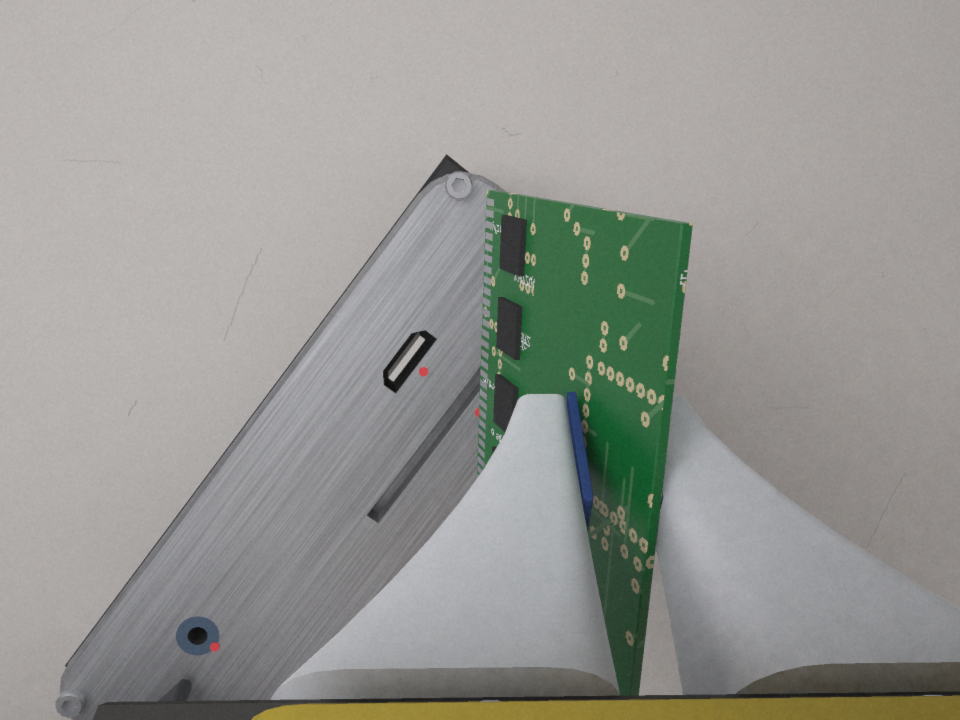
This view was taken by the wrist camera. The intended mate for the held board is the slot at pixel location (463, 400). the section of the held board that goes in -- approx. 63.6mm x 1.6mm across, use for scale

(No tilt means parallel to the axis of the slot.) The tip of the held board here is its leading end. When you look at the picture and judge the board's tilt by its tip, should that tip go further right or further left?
The tip should go further right.

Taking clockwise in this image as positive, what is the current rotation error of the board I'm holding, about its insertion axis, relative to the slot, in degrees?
-38°

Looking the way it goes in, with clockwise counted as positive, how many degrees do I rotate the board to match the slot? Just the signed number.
+38

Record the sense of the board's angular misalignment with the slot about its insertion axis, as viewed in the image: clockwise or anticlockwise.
anticlockwise

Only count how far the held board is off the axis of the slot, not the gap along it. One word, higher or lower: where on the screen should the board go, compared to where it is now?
lower

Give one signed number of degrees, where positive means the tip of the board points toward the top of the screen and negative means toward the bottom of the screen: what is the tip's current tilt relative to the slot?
8

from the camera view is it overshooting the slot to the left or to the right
to the right

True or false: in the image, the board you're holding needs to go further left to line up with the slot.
True
